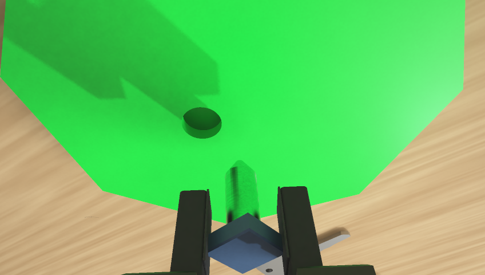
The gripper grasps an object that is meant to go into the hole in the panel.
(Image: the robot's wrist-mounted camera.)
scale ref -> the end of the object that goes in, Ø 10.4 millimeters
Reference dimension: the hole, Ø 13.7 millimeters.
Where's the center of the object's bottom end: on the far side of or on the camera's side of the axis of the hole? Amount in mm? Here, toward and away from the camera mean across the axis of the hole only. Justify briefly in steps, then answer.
Tip at (239, 162), hole at (201, 123)
Gap along the axis ≈ 8.3 mm
Pushed straight in, it lands at (239, 146)
Its miss has a component of 22.3 px away from the camera
Scale that way ≈ 2.18 px/mm
Offset = 22.3 / 2.18 = 10.2 mm
Answer: far side, 10.2 mm
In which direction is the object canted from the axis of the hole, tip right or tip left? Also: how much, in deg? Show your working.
Tip at (239, 162)
30 mm back along its center line: (244, 239)
If it were straight, that would be at (241, 236)
The difference has a component of 3.1 px right
At about 3.49 px/mm, that's 3.1 / 3.49 = 0.9 mm
Its tail end leans asin(0.9 / 30) = 2° that way, so its tip points left
Answer: left, 2°
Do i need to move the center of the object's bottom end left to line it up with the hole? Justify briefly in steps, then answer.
Tip at (239, 162), hole at (201, 123)
Gap along the axis ≈ 8.3 mm
Pushed straight in, it lands at (239, 146)
Its miss has a component of 38.0 px right
Scale that way ≈ 2.86 px/mm
Offset = 38.0 / 2.86 = 13.3 mm
Answer: yes
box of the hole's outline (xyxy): [181, 107, 221, 138]
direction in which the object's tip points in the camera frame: [-0.05, -0.68, 0.73]
